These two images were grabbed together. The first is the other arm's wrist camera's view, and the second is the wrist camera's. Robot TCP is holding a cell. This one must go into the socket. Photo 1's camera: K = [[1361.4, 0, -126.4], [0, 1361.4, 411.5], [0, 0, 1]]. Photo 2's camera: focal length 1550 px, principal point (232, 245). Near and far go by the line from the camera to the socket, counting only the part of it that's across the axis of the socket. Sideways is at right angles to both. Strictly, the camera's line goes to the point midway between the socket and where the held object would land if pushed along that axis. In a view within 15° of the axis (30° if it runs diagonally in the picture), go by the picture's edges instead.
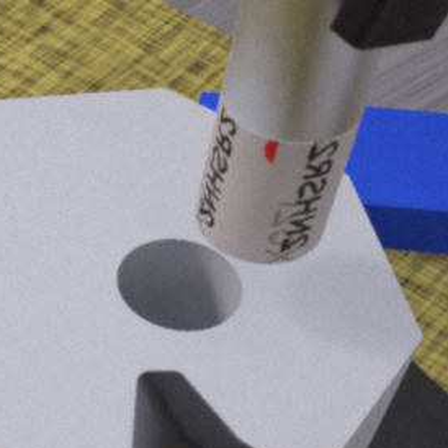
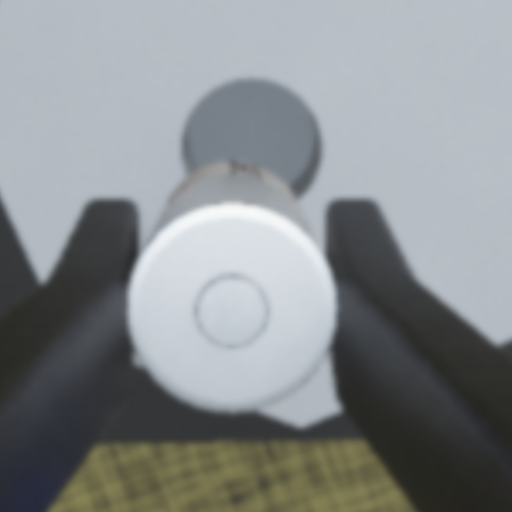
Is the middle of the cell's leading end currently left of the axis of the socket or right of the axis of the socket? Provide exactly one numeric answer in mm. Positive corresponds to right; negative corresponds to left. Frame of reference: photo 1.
+9.6
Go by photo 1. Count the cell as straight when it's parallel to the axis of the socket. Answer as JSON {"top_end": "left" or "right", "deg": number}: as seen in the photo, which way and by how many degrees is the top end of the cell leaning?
{"top_end": "left", "deg": 1.8}
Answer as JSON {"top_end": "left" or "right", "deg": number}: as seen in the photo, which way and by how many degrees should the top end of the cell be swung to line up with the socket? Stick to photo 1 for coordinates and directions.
{"top_end": "right", "deg": 1.8}
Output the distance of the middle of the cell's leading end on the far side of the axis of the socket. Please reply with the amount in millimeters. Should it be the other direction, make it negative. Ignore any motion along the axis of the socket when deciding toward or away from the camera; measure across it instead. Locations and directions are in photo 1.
+6.5
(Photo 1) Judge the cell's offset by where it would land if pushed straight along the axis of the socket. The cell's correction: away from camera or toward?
Toward the camera.
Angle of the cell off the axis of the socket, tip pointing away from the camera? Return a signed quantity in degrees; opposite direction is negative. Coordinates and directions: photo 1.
+0.9
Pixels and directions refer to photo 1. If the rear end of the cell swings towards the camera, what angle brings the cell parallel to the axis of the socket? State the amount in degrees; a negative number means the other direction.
-0.9
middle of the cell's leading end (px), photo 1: (258, 219)
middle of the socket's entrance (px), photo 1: (179, 283)
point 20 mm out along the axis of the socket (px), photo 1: (202, 199)
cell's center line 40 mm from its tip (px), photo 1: (314, 18)
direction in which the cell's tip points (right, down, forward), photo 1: [0.03, 0.60, 0.80]
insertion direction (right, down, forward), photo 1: [0.00, 0.60, 0.80]
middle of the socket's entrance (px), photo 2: (251, 148)
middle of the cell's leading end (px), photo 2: (232, 233)
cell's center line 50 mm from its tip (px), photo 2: (232, 281)
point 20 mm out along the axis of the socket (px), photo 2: (251, 161)
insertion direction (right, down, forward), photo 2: [0.01, -0.15, 0.99]
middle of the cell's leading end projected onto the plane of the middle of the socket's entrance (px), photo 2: (233, 222)
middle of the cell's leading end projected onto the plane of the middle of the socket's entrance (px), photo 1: (241, 272)
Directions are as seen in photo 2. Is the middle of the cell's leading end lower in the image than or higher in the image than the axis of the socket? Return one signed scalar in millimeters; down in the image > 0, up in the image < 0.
+11.2
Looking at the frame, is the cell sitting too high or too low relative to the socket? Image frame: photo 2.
Too low
